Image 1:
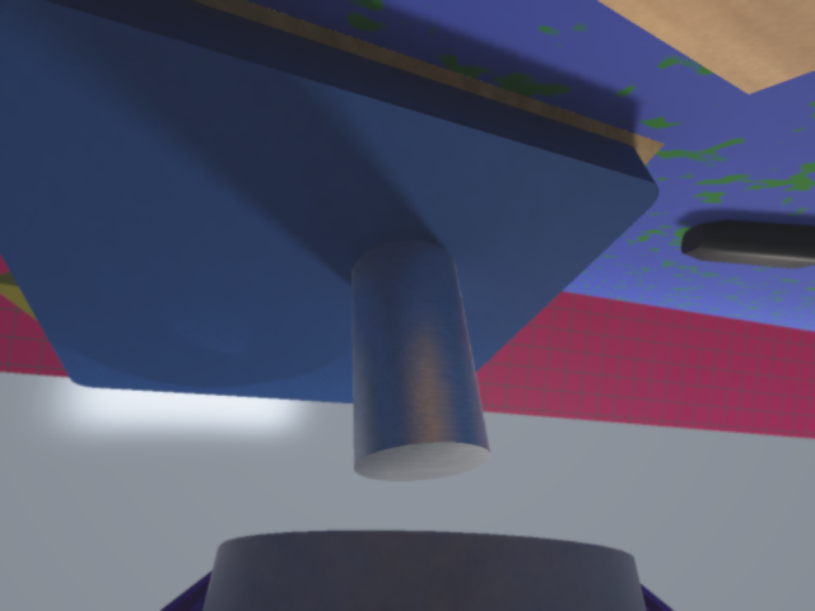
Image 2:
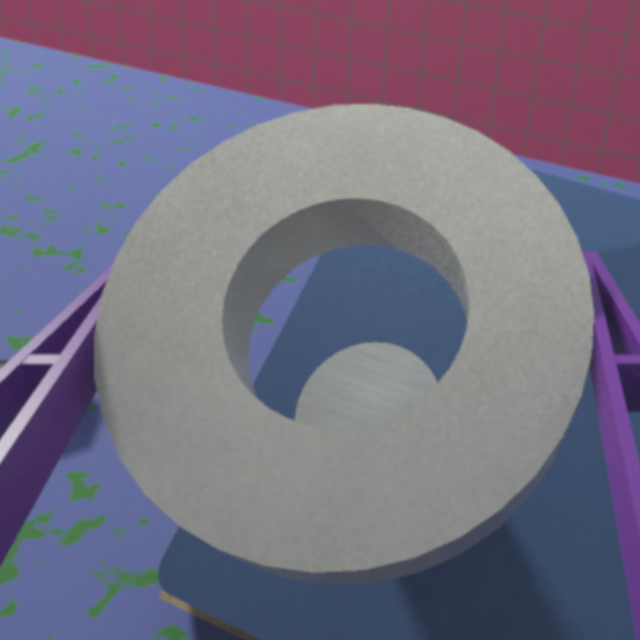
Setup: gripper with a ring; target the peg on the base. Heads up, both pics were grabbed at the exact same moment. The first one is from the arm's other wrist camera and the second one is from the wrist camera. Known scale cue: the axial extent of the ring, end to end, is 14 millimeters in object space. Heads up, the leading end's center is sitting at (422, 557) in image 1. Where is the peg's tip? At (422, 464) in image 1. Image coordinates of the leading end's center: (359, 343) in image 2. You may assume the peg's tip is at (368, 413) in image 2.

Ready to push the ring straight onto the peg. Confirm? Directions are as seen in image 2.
Not yet. Swing the ring's back end 6.3 degrees to the left, pivoting on its leading end. Move the ring 6 mm toward the bottom of the picture. Then slide it straight on.
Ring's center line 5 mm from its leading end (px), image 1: (422, 594)
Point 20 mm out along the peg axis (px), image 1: (436, 606)
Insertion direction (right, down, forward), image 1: [-0.08, -0.82, 0.56]
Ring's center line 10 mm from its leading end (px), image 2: (350, 317)
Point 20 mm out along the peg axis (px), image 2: (335, 371)
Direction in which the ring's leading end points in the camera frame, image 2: [0.00, 0.48, 0.88]
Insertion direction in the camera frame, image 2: [0.11, 0.48, 0.87]
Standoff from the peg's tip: 13 mm
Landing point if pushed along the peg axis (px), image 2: (378, 373)
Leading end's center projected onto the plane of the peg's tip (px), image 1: (415, 474)

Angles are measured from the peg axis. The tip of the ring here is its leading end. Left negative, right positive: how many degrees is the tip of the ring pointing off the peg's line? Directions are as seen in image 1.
6.3°

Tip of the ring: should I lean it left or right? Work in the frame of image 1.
Left.
